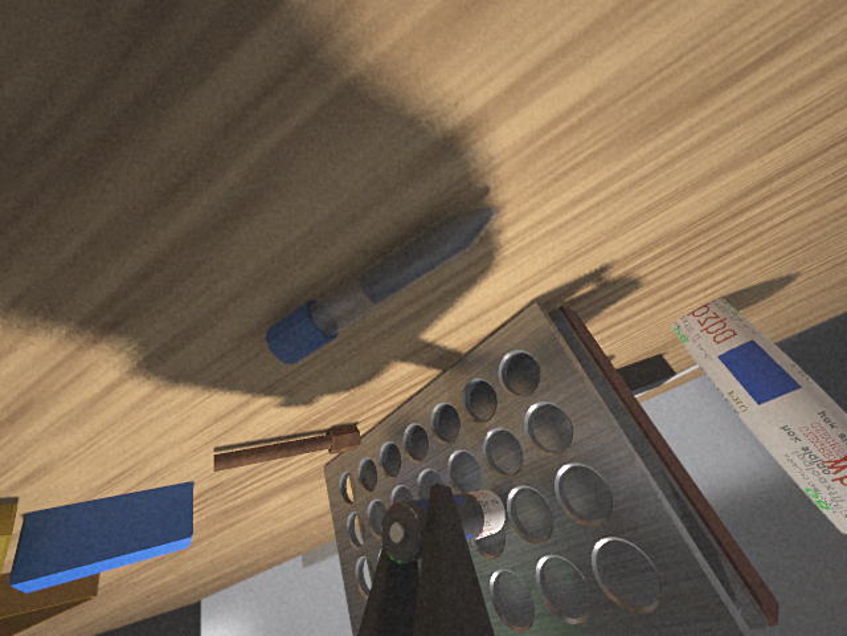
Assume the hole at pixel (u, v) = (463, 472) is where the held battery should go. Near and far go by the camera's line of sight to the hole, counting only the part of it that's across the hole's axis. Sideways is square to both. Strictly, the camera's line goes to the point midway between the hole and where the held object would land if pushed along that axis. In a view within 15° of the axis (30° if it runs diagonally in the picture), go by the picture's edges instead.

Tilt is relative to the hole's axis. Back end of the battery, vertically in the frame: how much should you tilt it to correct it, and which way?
4°, down

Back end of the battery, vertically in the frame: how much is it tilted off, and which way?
4°, up

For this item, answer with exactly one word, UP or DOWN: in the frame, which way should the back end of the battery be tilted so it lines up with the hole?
DOWN

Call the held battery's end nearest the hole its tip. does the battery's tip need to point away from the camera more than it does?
no

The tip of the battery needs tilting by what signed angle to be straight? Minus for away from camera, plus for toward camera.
+10°

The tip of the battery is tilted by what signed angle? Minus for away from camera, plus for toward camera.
-10°

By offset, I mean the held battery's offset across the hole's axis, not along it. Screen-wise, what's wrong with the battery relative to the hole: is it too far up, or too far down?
It's too far down on the screen.

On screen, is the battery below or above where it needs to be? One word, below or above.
below

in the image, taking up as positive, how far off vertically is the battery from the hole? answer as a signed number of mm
-15.3 mm

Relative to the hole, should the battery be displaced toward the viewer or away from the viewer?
Away from the viewer
